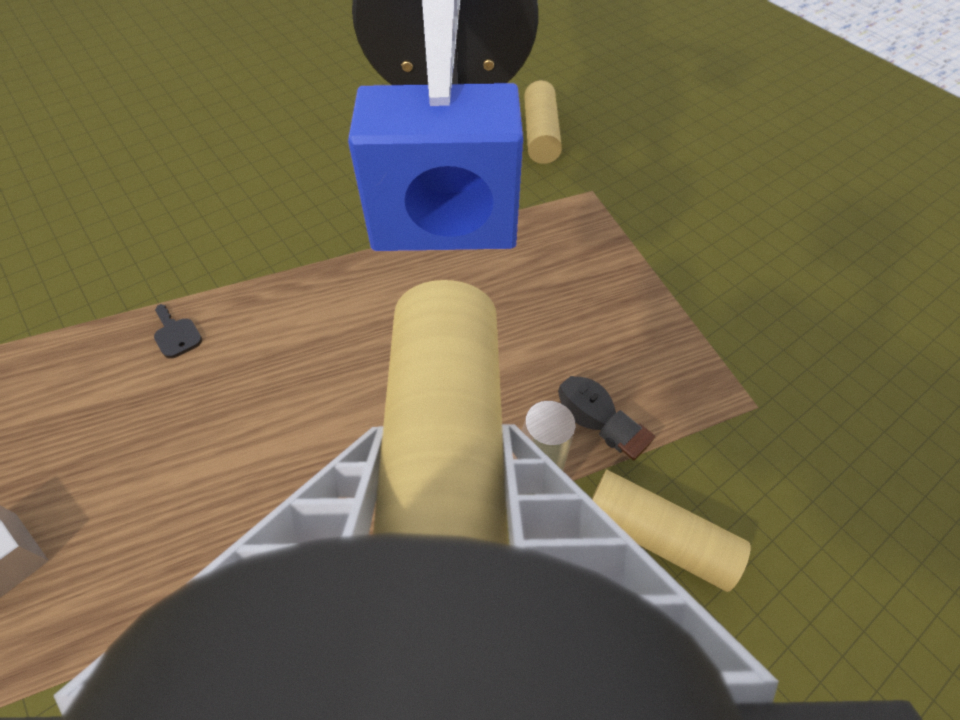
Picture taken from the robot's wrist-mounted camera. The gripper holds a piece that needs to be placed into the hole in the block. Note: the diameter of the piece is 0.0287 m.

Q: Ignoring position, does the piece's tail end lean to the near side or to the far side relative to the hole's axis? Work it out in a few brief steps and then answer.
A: If it were straight, the piece would be seen about 51° from end-on
It's seen about 48° from end-on
Its tail end leans 51 - 48 = 3° to the near side, so its tip points to the far side
=> near side

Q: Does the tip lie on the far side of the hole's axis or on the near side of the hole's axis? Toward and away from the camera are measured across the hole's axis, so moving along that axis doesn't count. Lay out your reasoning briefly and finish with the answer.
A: Tip at (445, 316), hole at (449, 203)
Gap along the axis ≈ 51.7 mm
Pushed straight in, it lands at (448, 197)
Its miss has a component of 6.3 px to the near side
Scale that way ≈ 2.38 px/mm
Offset = 6.3 / 2.38 = 2.6 mm
=> near side

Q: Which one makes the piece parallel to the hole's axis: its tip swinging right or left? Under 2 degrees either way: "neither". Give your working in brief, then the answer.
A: Tip at (445, 316)
50 mm back along its center line: (442, 478)
If it were straight, that would be at (442, 483)
The difference has a component of 0.3 px left
At about 4.35 px/mm, that's 0.3 / 4.35 = 0.1 mm
Its tail end leans asin(0.1 / 50) = 0° that way
=> neither
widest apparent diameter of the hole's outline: 89 px
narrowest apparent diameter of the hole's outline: 70 px
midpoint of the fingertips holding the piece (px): (444, 436)
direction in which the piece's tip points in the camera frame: [-0.02, -0.78, 0.63]
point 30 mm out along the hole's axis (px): (447, 267)
